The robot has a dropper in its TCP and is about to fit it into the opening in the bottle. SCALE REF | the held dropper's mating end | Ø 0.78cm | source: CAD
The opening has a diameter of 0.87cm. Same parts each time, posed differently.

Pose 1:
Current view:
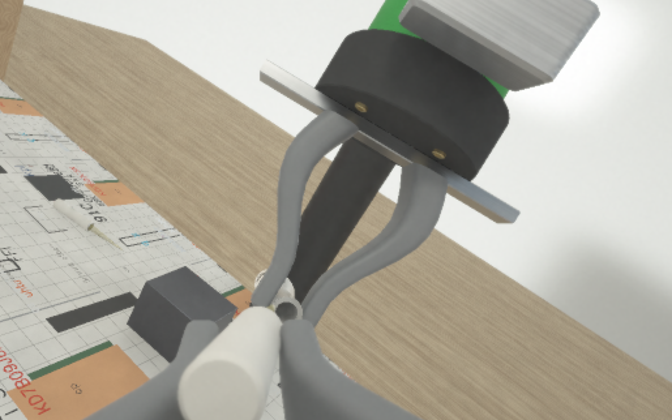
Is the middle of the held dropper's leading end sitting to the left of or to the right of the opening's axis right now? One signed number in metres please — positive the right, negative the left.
-0.0061
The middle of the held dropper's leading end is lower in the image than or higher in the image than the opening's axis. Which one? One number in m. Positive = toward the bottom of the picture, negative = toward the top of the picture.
-0.0039
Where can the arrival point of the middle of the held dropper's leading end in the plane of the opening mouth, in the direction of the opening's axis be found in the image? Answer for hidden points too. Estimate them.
(270, 302)

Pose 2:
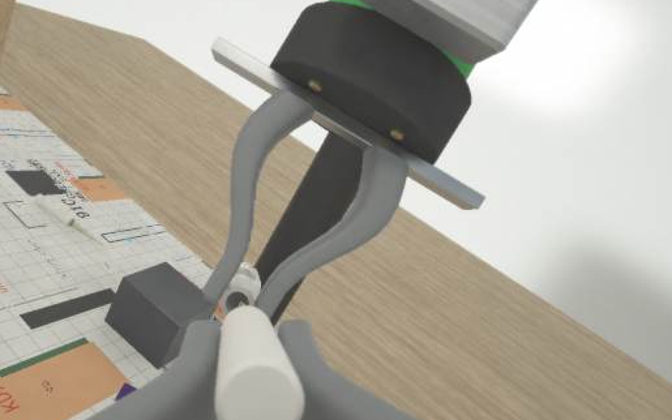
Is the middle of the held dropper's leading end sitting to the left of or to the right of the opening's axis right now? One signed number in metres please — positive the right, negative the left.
+0.0015
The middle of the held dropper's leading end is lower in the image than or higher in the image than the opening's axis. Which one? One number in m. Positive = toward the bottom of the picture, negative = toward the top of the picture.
0.0000
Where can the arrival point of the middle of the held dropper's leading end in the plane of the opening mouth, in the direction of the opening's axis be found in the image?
(241, 303)

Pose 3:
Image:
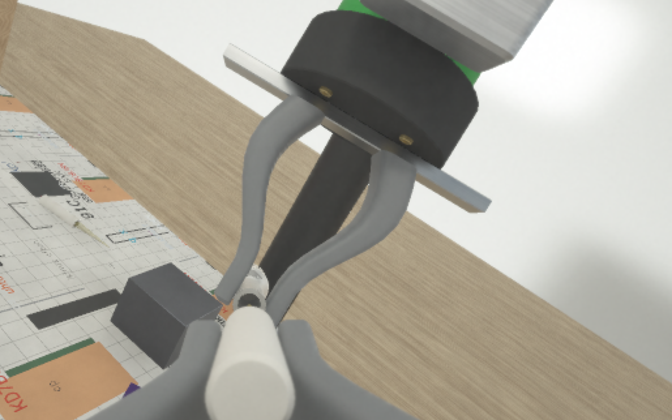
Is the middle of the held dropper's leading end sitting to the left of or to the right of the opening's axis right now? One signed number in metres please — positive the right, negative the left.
0.0000
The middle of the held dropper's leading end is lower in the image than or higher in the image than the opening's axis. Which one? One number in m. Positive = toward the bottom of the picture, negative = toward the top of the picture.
0.0000
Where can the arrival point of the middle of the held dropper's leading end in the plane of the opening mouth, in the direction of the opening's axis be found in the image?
(249, 304)

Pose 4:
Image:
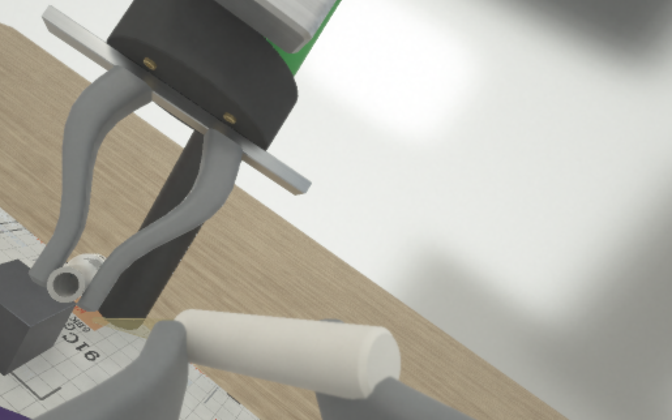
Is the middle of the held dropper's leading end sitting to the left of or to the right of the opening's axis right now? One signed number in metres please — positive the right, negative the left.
+0.0104
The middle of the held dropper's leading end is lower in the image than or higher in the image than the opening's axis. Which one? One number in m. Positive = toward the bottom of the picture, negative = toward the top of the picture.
+0.0110
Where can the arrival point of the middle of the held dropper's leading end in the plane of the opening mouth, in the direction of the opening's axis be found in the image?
(96, 315)

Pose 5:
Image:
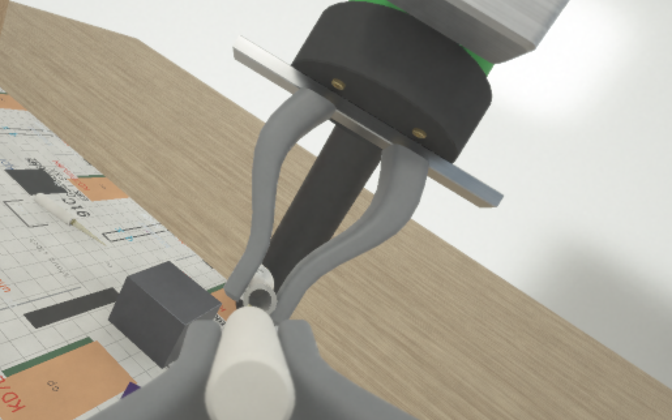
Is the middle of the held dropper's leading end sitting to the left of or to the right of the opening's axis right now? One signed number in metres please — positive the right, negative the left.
-0.0040
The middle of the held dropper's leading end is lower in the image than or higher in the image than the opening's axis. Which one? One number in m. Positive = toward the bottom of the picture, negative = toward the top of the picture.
+0.0019
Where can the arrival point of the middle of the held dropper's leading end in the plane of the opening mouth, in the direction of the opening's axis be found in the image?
(249, 305)

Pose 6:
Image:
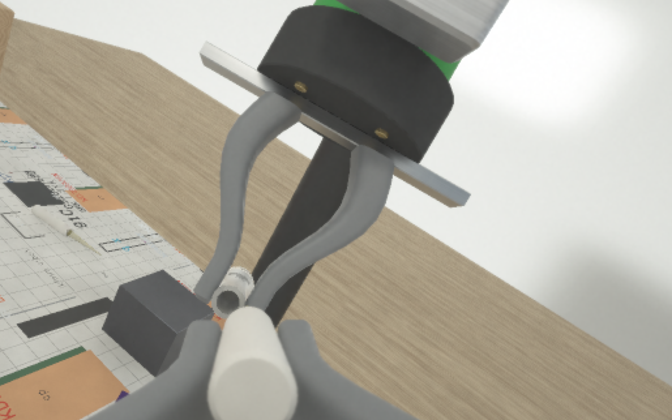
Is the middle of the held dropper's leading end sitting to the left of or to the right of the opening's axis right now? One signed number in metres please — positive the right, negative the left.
+0.0072
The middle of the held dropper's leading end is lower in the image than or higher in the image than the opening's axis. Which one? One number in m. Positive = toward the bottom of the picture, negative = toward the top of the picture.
+0.0017
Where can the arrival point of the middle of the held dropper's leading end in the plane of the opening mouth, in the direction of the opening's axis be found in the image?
(247, 306)

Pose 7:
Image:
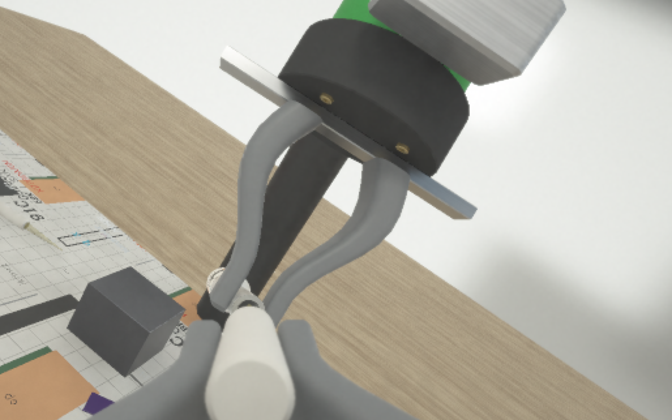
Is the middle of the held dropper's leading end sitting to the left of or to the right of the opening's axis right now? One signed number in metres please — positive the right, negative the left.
+0.0001
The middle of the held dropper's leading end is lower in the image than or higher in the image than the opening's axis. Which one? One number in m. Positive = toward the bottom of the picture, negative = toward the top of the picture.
-0.0022
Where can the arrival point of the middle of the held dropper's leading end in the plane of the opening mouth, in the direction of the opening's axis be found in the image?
(248, 305)

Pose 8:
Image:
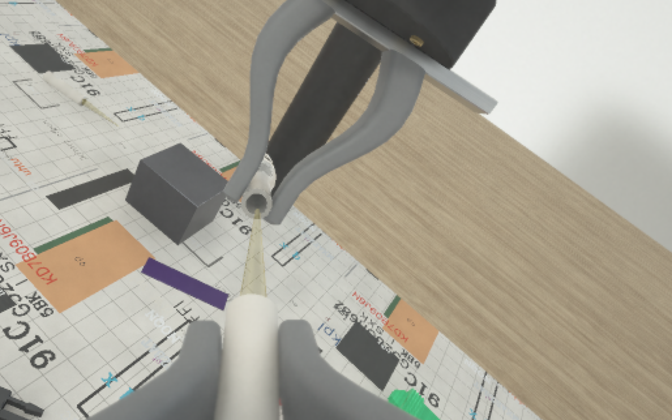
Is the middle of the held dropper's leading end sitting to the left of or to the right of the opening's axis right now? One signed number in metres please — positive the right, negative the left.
+0.0005
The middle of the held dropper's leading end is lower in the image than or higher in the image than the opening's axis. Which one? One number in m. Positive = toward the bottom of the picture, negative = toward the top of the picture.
-0.0032
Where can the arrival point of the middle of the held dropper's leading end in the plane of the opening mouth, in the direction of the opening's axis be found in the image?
(257, 196)
